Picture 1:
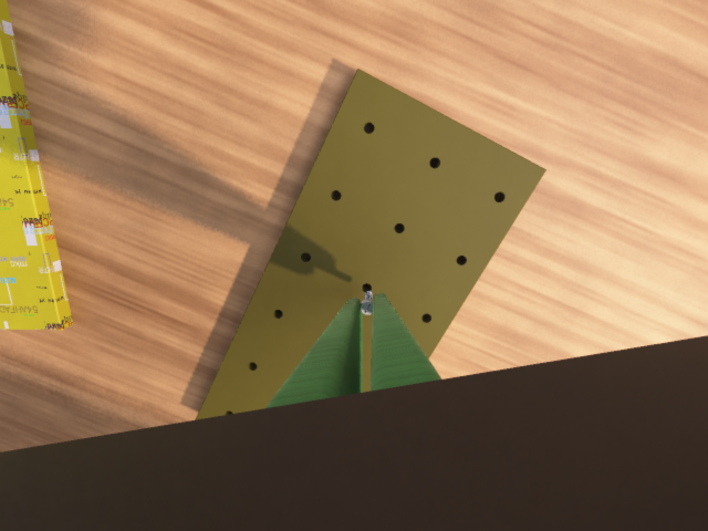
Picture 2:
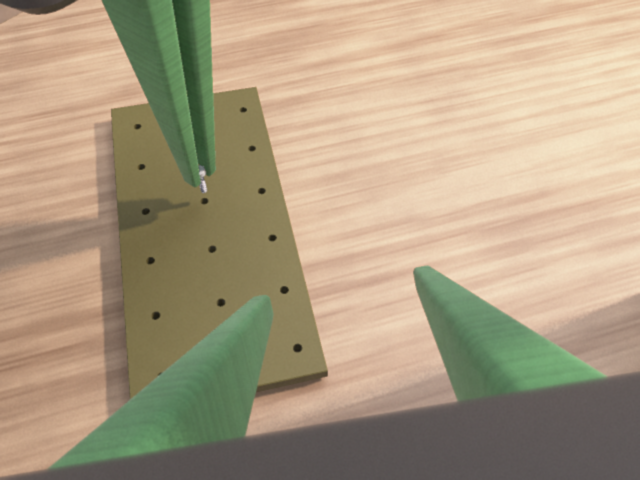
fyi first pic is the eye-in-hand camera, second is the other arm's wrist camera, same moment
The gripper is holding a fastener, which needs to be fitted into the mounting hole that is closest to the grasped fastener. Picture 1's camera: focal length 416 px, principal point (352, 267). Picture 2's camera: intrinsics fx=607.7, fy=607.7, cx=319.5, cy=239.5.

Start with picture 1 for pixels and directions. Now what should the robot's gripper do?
Move the fastener 1.0 mm left. Then slide it straight in.
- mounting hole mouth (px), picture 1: (366, 288)
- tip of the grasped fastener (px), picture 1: (368, 294)
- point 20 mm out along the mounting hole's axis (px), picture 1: (365, 303)
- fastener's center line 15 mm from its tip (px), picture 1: (367, 306)
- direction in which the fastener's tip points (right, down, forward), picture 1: [0.07, -0.26, 0.96]
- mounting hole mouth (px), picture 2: (204, 201)
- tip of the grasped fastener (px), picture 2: (203, 190)
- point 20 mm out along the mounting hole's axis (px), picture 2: (198, 176)
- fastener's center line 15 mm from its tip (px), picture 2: (199, 171)
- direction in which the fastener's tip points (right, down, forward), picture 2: [-0.01, 0.54, 0.84]
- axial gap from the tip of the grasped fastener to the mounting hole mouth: 8.0 mm
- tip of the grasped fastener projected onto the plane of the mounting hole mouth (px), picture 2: (206, 200)
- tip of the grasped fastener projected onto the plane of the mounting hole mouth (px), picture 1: (369, 288)
